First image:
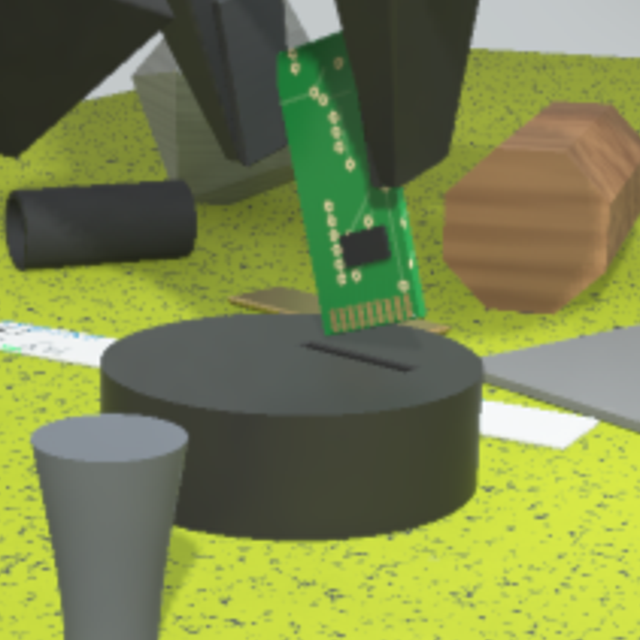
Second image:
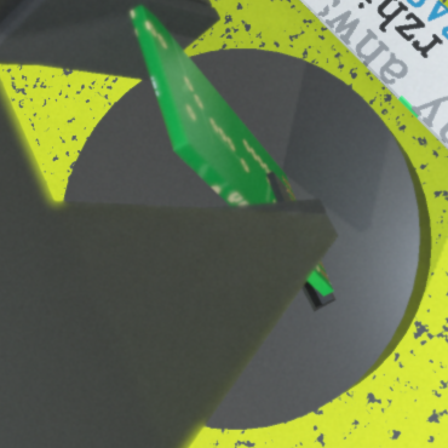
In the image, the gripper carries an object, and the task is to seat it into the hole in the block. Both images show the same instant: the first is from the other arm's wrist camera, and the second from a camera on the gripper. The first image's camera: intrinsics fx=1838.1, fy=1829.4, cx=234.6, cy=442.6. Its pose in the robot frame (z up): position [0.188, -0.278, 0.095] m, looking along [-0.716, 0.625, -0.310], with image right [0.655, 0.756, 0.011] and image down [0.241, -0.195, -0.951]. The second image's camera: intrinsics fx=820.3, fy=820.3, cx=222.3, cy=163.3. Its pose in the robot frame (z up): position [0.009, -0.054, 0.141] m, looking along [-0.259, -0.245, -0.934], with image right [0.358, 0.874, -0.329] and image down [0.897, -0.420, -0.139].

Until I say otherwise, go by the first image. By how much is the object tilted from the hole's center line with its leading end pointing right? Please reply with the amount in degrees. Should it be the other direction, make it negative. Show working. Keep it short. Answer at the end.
Leading end at (374, 327)
30 mm back along its center line: (339, 138)
If it were straight, that would be at (381, 136)
The difference has a component of 42.5 px left
At about 6.52 px/mm, that's 42.5 / 6.52 = 6.5 mm
Its tail end leans asin(6.5 / 30) = 13° that way, so its leading end points right
Final answer: 13
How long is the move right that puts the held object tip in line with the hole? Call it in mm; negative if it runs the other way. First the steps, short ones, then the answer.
Leading end at (374, 327), hole at (355, 356)
Gap along the axis ≈ 4.3 mm
Pushed straight in, it lands at (374, 353)
Its miss has a component of 18.4 px right
Scale that way ≈ 6.38 px/mm
Offset = 18.4 / 6.38 = 2.9 mm
Final answer: -2.9
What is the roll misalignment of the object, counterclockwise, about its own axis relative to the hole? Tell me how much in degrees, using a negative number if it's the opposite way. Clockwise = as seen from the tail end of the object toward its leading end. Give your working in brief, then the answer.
Across its leading end, its midline runs from (328, 336) to (423, 317)
Matched to the hole, that would run from (326, 336) to (425, 317)
So it's rolled about 2° clockwise
Final answer: -2
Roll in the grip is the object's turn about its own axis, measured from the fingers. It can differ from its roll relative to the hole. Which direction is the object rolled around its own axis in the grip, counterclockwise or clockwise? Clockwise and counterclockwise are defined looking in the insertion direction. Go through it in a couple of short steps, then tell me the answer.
Across its leading end, its midline runs from (328, 336) to (423, 317)
Square in the fingers, that would run from (326, 336) to (425, 317)
So it's rolled about 3° clockwise
Final answer: clockwise
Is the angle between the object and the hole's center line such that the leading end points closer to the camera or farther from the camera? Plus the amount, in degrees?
14 degrees closer
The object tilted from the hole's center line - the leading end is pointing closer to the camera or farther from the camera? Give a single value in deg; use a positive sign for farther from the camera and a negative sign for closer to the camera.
-14
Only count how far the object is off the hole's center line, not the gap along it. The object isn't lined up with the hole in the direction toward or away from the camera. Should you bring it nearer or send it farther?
Nearer
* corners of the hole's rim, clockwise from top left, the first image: (297, 344), (309, 341), (416, 367), (404, 371)
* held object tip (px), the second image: (304, 232)
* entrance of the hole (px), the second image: (289, 238)
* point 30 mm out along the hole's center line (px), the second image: (225, 224)
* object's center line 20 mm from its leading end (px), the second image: (251, 175)
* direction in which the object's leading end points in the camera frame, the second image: [0.41, 0.43, 0.80]
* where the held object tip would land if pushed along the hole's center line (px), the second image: (310, 234)
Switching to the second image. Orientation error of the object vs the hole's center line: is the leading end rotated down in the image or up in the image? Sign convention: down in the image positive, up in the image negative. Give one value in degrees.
18
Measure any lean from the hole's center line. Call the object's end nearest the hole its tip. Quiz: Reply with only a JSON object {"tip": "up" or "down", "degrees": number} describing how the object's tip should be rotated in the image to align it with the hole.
{"tip": "up", "degrees": 18}
